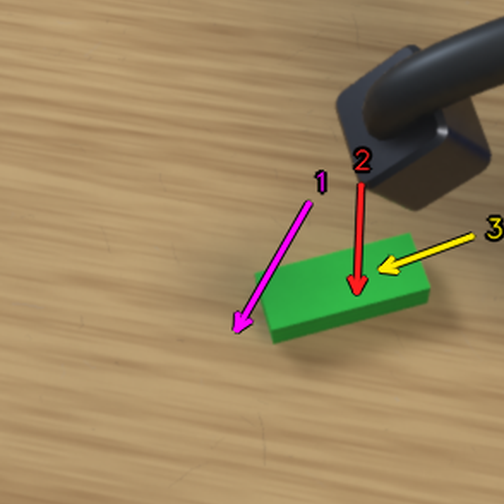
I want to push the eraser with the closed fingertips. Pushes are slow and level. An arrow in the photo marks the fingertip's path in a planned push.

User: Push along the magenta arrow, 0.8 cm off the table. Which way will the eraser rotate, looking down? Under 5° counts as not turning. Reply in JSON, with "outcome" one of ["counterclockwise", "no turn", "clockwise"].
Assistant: {"outcome": "counterclockwise"}

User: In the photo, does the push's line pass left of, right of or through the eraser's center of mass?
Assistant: Left of it

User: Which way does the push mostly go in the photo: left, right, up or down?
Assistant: down
